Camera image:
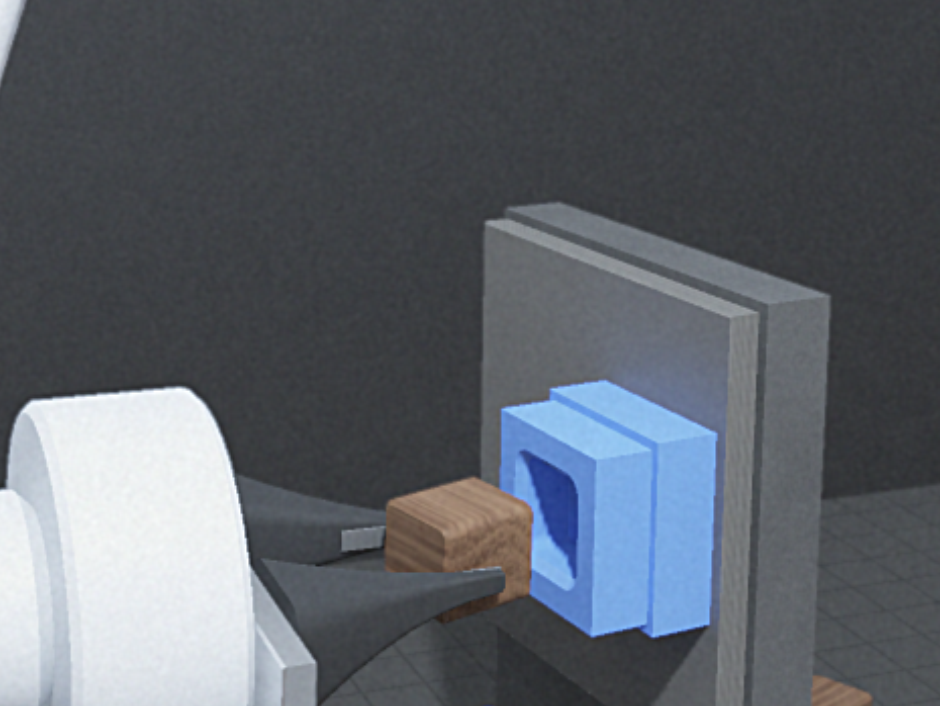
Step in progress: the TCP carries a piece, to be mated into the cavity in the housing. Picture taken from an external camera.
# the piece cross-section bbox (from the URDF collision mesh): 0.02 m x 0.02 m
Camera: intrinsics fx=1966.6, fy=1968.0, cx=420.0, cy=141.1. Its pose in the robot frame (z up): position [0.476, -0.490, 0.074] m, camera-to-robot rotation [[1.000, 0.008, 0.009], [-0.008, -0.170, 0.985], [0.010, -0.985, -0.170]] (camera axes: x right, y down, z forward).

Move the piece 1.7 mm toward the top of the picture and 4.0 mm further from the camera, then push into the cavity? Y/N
No. Tilt the piece's rear end 5 degrees toward the top of the picture and 9 degrees further from the camera, pivoting on its leading end. Then make that move, and guide it straight in.
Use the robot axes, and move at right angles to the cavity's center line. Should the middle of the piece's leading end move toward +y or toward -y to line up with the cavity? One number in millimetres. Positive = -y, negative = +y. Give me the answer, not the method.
-3.8
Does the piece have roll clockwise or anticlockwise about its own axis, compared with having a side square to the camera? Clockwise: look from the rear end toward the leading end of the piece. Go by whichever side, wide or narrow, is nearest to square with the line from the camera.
Clockwise
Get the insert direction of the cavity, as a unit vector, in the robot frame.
[0.89, 0.46, 0.00]
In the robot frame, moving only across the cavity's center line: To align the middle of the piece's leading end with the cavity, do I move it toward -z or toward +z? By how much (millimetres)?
-z, 0.1 mm
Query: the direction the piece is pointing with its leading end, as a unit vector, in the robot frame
[0.79, 0.61, 0.01]
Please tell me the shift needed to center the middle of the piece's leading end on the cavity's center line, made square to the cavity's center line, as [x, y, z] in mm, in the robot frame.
[-2.0, 3.8, -0.1]
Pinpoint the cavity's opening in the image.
[545, 519]
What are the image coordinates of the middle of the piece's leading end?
[501, 535]
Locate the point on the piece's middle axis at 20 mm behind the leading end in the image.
[423, 559]
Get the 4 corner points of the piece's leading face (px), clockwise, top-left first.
[474, 478], [533, 507], [530, 594], [471, 563]
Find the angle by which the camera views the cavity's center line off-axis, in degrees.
60 degrees
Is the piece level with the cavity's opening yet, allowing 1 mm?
No
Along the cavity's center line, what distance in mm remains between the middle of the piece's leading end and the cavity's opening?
12.8 mm
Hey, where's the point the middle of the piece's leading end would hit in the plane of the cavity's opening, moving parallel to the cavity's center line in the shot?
[556, 525]
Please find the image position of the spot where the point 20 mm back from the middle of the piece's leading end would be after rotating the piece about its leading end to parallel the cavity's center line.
[413, 552]
